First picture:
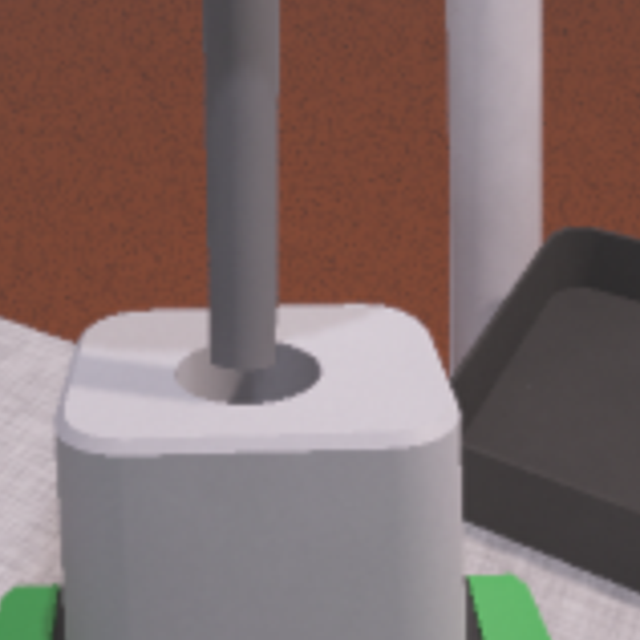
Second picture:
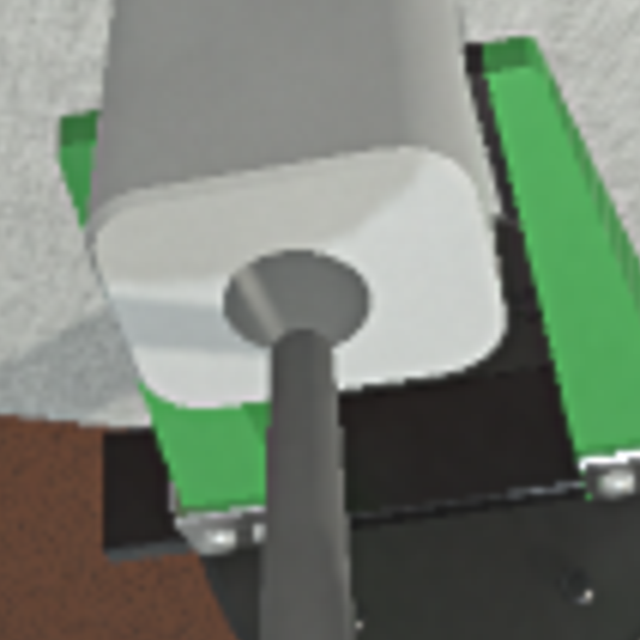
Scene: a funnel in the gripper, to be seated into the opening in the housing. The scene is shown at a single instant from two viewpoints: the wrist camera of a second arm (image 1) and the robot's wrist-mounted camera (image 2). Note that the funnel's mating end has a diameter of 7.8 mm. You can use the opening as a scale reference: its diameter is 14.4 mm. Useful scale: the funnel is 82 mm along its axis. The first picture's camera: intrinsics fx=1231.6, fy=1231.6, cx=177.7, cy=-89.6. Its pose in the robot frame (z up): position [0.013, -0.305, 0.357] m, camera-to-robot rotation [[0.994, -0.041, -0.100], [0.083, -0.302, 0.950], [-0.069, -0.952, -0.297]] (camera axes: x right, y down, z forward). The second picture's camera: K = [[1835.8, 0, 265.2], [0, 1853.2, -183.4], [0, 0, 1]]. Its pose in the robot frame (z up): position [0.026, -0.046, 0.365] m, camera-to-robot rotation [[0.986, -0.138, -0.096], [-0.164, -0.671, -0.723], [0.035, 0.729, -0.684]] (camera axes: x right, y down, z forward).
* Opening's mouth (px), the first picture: [248, 370]
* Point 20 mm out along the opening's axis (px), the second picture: [299, 482]
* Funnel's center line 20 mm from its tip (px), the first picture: [241, 145]

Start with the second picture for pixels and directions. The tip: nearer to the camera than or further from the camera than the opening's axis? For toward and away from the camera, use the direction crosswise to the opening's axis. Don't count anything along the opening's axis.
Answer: Further
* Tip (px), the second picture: [302, 356]
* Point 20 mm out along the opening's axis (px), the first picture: [238, 168]
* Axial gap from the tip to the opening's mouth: 2.7 mm
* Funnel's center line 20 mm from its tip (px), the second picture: [304, 508]
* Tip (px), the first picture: [242, 361]

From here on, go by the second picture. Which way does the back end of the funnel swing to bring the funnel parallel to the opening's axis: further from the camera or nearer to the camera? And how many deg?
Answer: 11 degrees further

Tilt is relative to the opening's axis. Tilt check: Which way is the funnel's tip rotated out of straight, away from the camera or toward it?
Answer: The tip is rotated 11° away from the camera.
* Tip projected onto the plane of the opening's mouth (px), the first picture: [244, 390]
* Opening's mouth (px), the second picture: [297, 303]
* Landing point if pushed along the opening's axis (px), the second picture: [301, 333]
